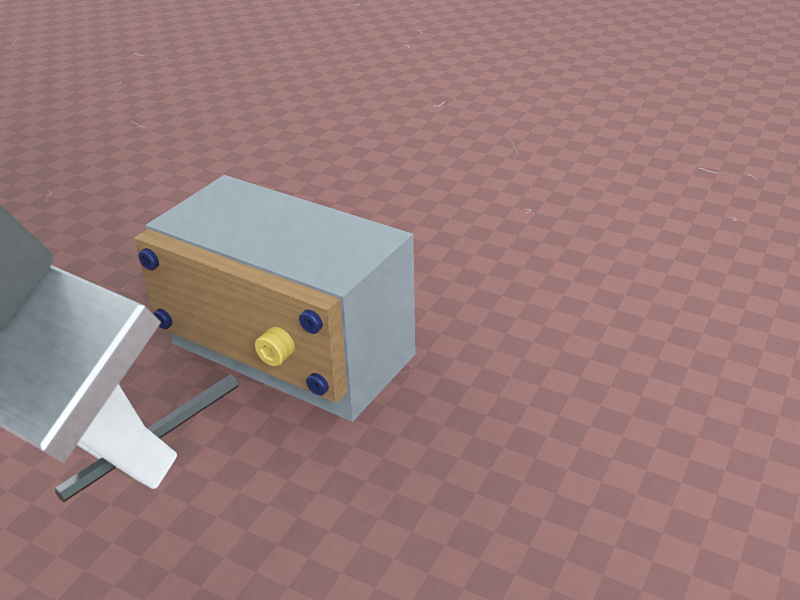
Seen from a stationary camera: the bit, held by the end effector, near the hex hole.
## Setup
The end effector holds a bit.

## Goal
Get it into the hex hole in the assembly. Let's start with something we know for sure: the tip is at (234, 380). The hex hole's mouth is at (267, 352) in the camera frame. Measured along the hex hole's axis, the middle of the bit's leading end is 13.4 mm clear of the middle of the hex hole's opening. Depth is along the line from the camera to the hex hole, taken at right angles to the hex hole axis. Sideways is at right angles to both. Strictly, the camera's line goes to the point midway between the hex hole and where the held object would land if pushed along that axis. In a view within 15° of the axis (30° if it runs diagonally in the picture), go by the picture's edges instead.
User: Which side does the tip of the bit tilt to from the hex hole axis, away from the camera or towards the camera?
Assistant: towards

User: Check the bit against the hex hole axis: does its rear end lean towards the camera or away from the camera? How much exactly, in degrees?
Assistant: away, 8°

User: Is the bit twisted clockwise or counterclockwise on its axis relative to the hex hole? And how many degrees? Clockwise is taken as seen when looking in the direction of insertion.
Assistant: Hard to tell from this view: somewhere between 24° clockwise and 4° counterclockwise. A closer look or another angle would help.

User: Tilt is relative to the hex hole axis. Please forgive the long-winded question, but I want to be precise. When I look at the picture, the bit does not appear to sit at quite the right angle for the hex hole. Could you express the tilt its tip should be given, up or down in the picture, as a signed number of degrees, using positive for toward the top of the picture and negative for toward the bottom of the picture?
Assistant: +8°

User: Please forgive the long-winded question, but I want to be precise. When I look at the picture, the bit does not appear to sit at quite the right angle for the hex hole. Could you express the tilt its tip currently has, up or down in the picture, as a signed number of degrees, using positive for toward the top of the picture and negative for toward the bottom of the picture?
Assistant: -8°

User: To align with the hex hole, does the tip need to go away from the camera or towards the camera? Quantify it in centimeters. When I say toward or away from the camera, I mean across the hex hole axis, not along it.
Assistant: 0.0 cm

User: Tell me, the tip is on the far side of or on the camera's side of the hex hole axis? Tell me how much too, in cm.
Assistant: 0.0 cm

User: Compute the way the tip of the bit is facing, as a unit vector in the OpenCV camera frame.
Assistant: [0.68, -0.46, 0.57]

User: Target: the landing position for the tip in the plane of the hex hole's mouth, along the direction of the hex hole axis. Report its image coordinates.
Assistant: (266, 352)

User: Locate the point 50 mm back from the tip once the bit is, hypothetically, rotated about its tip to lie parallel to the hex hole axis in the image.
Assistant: (94, 504)
